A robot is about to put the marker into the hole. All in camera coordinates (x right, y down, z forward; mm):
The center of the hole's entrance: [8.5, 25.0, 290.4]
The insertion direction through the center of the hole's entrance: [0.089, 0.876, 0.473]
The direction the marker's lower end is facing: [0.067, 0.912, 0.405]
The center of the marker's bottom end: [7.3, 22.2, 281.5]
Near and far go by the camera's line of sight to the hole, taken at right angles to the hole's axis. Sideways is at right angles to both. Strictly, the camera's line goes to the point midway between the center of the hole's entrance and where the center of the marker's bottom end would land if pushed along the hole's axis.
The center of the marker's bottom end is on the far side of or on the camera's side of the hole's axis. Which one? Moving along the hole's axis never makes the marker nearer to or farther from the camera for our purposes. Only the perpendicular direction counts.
camera's side
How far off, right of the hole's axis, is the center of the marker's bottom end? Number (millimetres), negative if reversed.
-0.7
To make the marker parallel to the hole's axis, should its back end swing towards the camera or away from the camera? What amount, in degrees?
towards, 4 degrees
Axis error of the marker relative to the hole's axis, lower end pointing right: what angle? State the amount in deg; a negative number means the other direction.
-1
